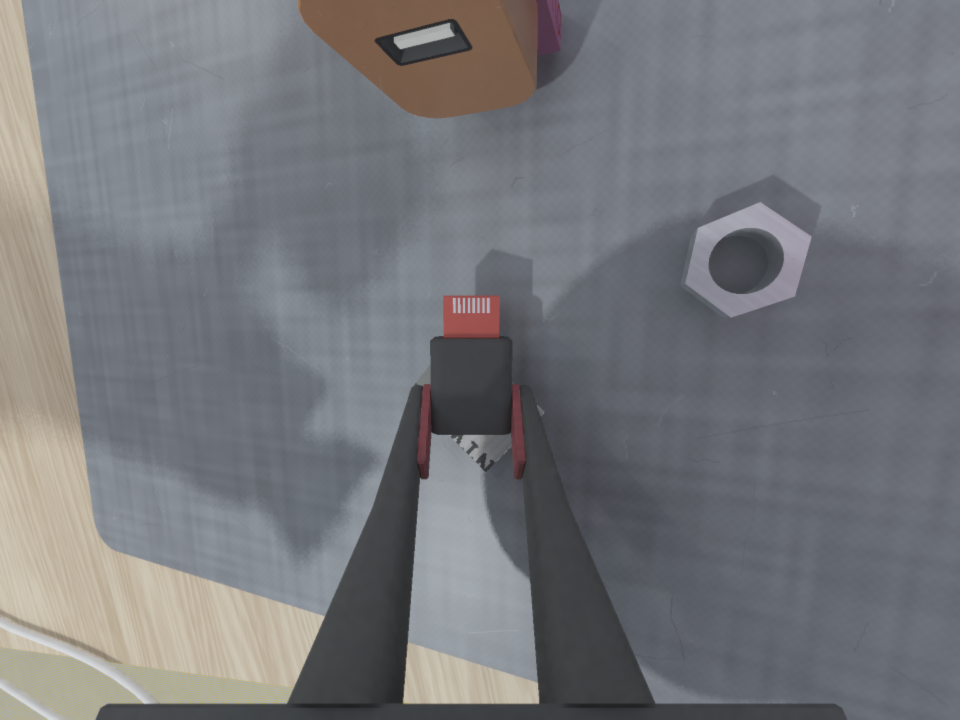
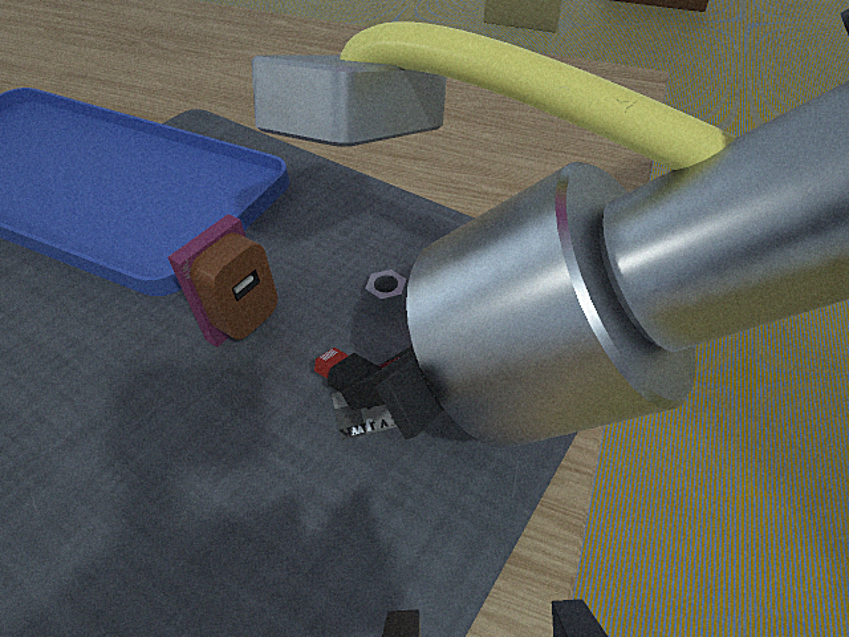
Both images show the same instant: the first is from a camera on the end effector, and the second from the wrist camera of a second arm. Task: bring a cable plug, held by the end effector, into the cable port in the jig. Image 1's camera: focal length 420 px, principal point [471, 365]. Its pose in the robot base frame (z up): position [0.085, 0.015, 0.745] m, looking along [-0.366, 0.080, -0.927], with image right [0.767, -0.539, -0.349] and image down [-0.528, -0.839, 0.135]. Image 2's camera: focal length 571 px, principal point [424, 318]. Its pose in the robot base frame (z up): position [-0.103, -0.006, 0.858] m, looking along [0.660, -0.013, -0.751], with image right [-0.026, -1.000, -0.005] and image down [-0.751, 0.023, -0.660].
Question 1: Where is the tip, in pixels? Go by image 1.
[471, 295]
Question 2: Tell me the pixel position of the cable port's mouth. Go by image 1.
[424, 44]
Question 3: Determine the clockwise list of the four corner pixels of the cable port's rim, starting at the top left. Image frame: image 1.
[378, 40], [452, 22], [468, 47], [400, 63]
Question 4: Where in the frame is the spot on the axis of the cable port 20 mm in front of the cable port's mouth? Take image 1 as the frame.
[426, 167]
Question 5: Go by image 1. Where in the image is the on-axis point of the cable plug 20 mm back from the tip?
[471, 378]
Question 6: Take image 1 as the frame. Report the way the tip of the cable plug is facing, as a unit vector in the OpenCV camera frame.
[0.00, -0.99, -0.14]
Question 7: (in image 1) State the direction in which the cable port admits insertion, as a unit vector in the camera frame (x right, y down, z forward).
[0.00, -0.99, -0.14]
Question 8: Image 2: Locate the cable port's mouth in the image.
[246, 285]
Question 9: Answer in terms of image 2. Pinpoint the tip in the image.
[324, 358]
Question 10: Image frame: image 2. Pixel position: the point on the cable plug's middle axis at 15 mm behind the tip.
[349, 373]
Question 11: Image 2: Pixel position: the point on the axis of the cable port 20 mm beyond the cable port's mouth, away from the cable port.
[278, 303]
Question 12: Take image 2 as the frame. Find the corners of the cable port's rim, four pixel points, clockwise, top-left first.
[233, 288], [254, 271], [258, 282], [237, 299]
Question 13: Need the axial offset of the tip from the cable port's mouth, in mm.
42.2 mm
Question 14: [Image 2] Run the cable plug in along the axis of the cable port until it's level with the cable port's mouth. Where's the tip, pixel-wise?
[257, 320]
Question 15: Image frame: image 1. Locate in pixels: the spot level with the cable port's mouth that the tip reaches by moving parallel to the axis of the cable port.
[470, 106]
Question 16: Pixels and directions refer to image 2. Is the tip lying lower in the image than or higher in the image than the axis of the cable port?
Lower
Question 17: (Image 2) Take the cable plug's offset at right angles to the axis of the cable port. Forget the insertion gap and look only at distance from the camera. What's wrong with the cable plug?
Too far from the camera.
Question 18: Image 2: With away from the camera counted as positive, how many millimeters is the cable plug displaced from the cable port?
20.9 mm
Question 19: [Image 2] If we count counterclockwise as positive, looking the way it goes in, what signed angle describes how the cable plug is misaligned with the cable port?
-20°
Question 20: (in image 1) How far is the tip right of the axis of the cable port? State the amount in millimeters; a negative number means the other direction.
8.9
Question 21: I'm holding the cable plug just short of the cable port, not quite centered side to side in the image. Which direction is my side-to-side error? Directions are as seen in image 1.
Rightward.
